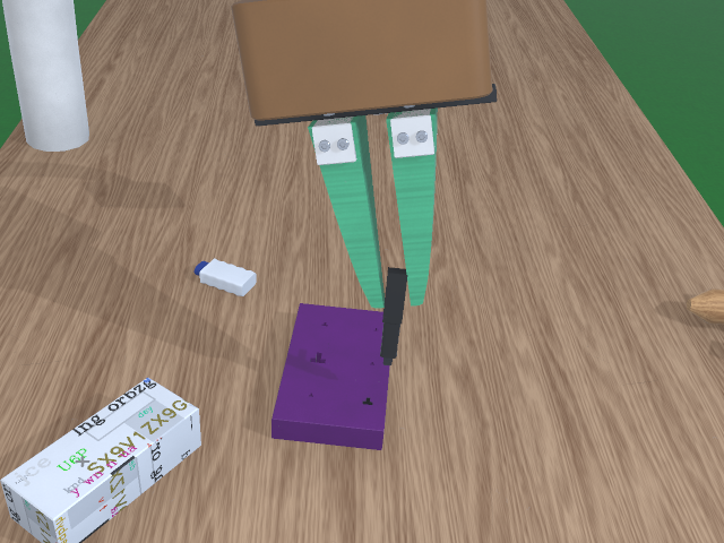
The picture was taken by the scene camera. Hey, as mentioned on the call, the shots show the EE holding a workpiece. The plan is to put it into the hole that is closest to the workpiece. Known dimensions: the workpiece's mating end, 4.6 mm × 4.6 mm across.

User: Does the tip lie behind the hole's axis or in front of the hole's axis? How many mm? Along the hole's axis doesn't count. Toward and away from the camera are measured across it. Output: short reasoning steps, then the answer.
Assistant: Tip at [387, 363], hole at [367, 401]
Gap along the axis ≈ 23.4 mm
Pushed straight in, it lands at [383, 396]
Its miss has a component of 6.1 px away from the viewer
Scale that way ≈ 1.32 px/mm
Offset = 6.1 / 1.32 = 4.6 mm
Answer: Behind, 4.6 mm
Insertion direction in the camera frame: [-0.07, 0.81, 0.58]
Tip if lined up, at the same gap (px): [371, 367]
